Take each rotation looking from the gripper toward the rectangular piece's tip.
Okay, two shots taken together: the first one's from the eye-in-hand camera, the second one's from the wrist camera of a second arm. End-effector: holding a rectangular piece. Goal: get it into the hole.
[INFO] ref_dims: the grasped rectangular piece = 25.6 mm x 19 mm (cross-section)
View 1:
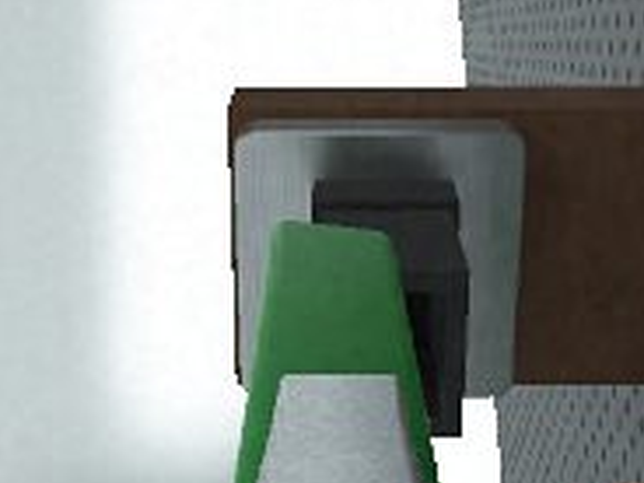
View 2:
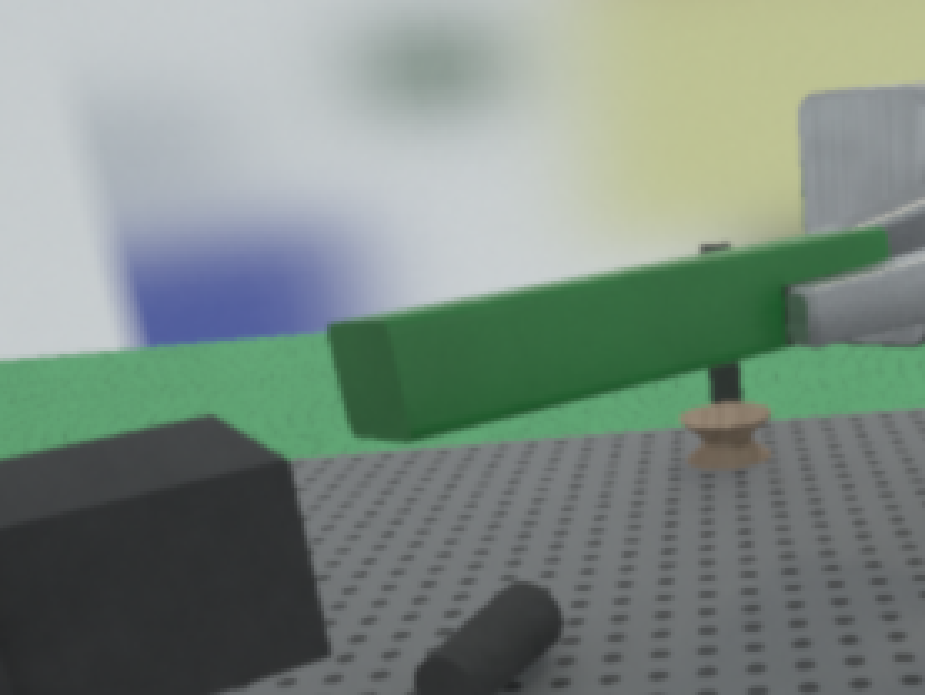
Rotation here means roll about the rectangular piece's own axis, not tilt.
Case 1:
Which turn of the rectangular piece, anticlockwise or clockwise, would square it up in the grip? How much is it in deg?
7.3° anticlockwise
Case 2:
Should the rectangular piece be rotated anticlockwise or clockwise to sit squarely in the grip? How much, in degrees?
7.3° anticlockwise
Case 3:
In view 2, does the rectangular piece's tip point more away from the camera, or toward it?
toward
